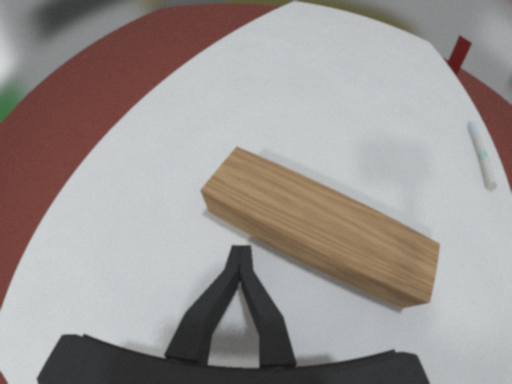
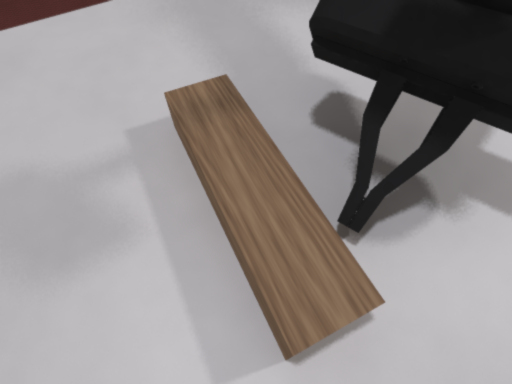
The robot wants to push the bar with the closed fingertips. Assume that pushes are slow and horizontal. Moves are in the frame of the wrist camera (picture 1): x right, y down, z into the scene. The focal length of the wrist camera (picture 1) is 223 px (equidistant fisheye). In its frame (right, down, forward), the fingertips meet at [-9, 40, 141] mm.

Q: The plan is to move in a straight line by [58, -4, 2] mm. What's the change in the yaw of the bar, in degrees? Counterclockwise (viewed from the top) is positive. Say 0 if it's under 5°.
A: 0

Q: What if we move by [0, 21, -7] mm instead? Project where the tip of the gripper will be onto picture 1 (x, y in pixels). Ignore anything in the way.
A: [241, 287]

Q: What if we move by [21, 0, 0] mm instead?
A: [273, 254]
